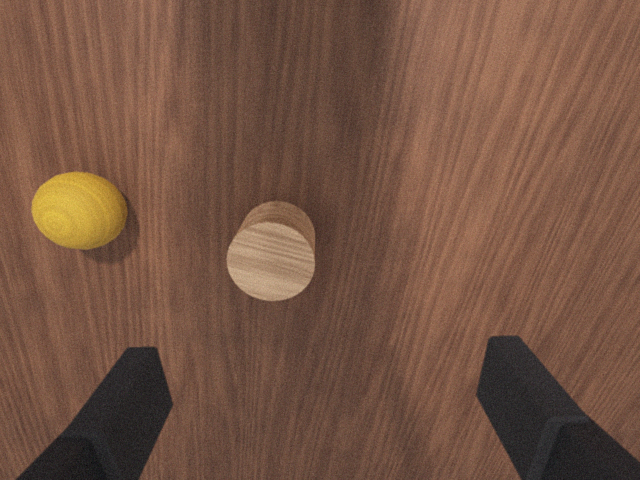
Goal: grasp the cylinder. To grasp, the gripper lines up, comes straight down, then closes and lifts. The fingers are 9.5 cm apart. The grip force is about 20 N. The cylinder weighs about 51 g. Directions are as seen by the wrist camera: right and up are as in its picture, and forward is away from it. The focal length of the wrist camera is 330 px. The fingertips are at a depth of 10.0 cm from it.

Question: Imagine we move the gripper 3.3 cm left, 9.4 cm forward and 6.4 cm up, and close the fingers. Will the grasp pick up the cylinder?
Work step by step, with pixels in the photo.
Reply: Open fingertips: (184, 201) and (346, 196)
Their height above the table: 2.5 cm
Way in: clear.
The fingers overlap it by 1.6 cm from their tips.
They only catch its edge, so the first finger pushes it aside.
Answer: No

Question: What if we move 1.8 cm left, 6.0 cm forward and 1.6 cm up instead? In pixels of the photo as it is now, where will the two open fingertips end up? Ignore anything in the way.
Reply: (187, 292) and (383, 286)

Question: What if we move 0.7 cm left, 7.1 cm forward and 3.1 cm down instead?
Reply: (216, 379) and (400, 373)
